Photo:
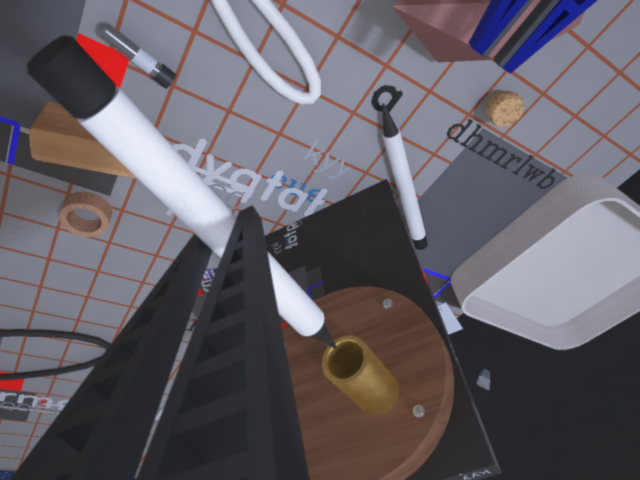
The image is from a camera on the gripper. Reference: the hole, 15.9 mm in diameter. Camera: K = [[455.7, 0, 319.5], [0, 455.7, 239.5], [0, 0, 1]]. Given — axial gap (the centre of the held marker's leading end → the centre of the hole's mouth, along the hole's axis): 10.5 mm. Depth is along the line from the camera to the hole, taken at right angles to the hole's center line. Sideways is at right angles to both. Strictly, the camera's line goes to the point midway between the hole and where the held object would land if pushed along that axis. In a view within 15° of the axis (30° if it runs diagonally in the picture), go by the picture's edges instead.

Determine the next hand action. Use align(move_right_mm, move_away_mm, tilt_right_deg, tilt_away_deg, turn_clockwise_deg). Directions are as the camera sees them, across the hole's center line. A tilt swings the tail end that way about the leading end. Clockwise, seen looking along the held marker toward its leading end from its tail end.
align(-0.5, 0.8, 0, 0, 0)
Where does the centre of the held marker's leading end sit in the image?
(335, 347)
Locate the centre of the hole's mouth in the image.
(344, 358)
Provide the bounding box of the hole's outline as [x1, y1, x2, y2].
[326, 340, 363, 378]
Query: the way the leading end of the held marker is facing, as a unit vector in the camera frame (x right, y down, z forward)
[0.45, 0.59, 0.67]
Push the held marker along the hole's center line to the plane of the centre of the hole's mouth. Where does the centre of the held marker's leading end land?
(346, 359)
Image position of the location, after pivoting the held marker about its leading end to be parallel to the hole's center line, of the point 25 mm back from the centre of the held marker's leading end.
(304, 316)
